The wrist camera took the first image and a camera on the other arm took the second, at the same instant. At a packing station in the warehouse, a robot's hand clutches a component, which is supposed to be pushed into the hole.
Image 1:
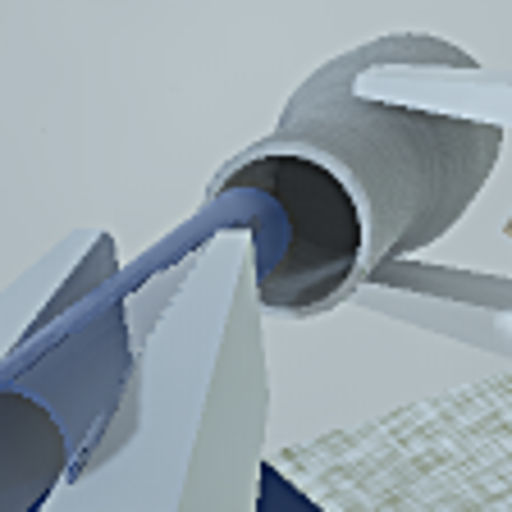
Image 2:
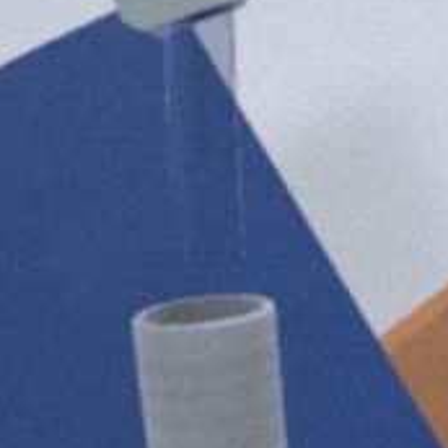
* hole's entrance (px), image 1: x=284, y=232
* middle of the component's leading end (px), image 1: x=245, y=231
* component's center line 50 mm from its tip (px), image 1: x=110, y=355
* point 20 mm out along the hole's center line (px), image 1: x=235, y=273
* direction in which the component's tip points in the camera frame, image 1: [-0.03, -0.23, 0.97]
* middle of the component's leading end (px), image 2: x=210, y=258
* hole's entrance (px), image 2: x=203, y=310
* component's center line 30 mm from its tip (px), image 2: x=199, y=26
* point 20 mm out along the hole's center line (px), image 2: x=191, y=155
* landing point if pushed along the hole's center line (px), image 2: x=214, y=305
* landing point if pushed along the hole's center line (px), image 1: x=260, y=220

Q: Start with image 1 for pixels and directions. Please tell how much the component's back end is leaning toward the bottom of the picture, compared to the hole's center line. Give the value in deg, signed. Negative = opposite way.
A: -1

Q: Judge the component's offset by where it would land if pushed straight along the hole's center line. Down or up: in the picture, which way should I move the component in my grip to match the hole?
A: down

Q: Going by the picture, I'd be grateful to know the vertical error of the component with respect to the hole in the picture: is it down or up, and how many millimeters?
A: Up, 1 mm

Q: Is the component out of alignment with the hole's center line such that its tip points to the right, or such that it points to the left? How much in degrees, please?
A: left, 3 deg

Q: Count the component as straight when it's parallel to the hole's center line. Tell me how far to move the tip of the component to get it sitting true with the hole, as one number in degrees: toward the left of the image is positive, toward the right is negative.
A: -3°

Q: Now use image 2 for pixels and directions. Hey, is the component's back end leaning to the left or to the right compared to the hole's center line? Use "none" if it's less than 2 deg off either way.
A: none
